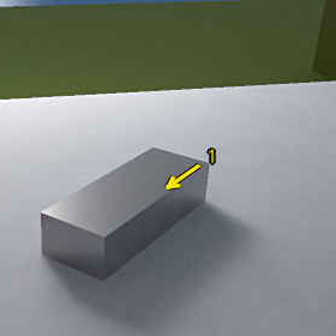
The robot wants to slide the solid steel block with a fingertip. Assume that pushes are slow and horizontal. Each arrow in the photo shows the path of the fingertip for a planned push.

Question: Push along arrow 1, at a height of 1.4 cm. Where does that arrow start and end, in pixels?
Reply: From (198, 166) to (167, 187)

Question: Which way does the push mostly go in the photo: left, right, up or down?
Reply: left

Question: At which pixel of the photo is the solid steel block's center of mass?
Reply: (131, 205)

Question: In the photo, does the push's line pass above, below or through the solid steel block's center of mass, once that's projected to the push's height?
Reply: Through it

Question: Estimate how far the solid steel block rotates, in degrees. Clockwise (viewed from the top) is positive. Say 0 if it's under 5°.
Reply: 0
